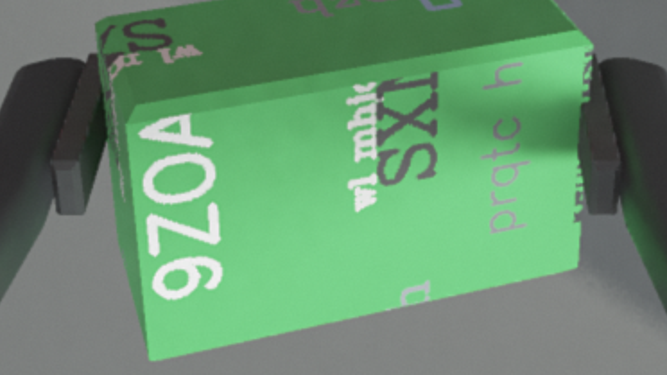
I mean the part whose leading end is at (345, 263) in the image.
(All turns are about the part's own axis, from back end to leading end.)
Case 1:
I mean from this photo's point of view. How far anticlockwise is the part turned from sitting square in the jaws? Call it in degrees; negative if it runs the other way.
18
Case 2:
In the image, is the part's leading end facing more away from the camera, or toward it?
away
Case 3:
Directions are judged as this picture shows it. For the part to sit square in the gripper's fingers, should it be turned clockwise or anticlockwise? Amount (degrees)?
18 deg clockwise
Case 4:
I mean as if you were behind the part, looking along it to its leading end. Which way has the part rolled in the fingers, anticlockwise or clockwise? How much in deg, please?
18 deg anticlockwise
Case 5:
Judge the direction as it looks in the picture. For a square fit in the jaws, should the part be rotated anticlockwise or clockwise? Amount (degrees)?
18 deg clockwise
